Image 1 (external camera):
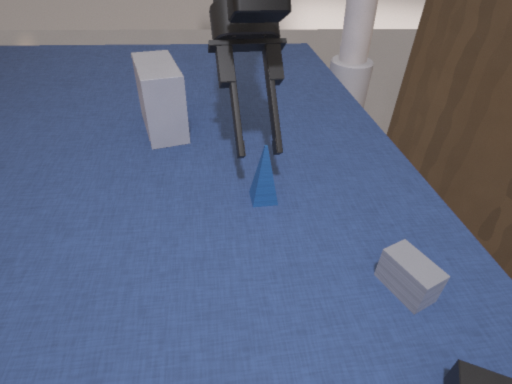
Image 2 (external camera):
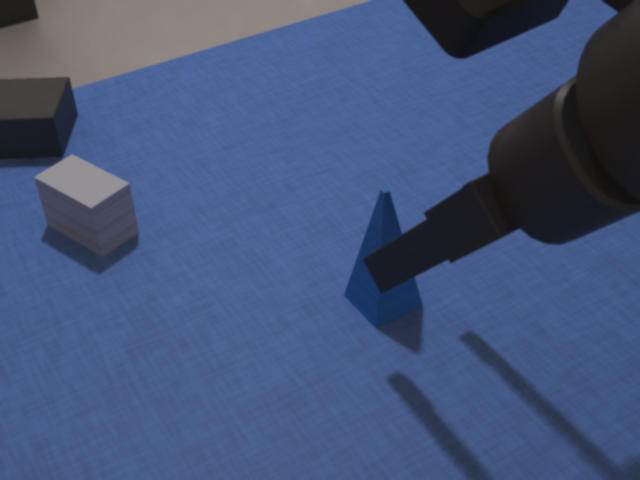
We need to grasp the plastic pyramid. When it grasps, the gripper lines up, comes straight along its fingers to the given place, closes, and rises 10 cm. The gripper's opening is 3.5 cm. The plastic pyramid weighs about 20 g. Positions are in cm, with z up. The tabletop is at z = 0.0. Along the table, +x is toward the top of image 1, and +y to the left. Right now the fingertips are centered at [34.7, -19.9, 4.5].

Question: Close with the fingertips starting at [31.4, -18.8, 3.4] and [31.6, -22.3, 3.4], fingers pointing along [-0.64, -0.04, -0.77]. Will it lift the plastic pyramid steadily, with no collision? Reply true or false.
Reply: true
